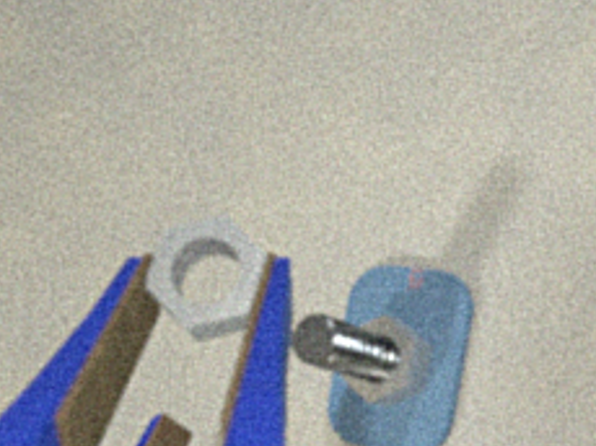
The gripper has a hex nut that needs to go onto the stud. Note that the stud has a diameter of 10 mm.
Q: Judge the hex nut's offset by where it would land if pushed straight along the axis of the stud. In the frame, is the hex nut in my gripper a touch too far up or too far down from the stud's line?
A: up

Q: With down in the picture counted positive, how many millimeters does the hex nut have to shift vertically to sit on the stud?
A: 3.3 mm

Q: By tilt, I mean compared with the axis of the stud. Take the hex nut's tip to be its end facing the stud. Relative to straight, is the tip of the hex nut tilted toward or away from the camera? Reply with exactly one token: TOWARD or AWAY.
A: AWAY

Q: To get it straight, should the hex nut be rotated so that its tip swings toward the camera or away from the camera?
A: Toward the camera

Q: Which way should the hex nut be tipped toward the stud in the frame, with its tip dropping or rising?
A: rising

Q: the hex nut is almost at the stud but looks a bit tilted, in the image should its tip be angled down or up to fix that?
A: its tip should be angled up.

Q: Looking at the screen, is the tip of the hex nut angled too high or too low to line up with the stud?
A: Too low

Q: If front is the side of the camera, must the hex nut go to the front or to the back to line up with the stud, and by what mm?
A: To the back, 1.8 mm.

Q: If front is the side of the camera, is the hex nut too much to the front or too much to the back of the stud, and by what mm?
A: Too much to the front, 1.8 mm.
